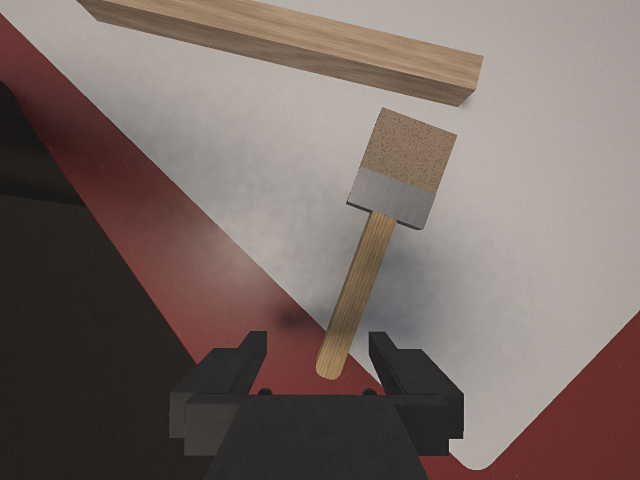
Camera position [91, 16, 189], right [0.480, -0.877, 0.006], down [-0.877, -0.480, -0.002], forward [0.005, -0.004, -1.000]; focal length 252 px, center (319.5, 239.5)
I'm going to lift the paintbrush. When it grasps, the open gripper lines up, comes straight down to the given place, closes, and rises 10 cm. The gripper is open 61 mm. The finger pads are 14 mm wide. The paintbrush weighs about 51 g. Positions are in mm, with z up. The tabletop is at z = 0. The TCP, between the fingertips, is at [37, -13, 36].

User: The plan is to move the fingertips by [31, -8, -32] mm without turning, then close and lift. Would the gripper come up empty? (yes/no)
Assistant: no
